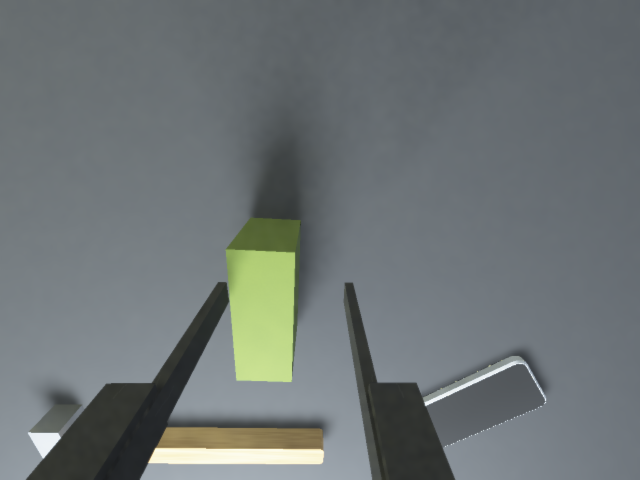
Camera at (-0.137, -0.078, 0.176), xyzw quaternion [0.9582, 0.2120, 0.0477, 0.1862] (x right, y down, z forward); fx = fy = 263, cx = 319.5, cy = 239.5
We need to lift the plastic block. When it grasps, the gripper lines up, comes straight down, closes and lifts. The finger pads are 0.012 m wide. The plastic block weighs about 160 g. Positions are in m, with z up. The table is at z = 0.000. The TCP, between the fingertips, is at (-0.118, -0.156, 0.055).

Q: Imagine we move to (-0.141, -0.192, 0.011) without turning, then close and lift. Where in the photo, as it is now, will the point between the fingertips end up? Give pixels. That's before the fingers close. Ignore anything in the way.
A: (245, 283)

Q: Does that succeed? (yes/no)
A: no

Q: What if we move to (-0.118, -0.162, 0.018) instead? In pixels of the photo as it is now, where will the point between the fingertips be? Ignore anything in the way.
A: (288, 266)

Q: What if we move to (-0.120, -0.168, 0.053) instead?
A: (275, 303)

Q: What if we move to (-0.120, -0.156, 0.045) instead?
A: (285, 279)

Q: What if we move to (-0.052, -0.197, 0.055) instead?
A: (358, 377)

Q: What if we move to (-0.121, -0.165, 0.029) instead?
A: (281, 277)

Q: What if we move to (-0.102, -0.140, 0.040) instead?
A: (326, 264)

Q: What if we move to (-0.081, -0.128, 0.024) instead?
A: (362, 249)
